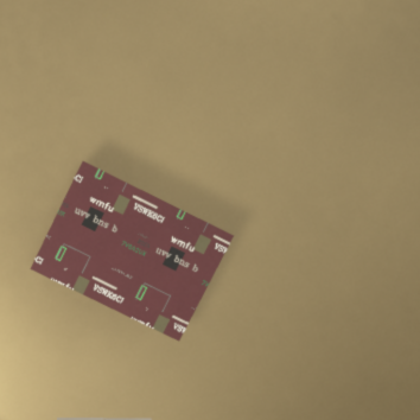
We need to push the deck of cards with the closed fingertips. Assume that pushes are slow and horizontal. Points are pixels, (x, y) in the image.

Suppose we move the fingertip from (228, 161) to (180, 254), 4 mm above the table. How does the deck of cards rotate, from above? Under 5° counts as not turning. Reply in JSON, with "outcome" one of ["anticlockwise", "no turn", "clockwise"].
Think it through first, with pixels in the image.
In the image, it goes mostly down.
The center of mass is at (129, 251).
The push's line passes right of the center of mass.
Pushing down, right of the center of mass, turns it clockwise.
Answer: {"outcome": "clockwise"}
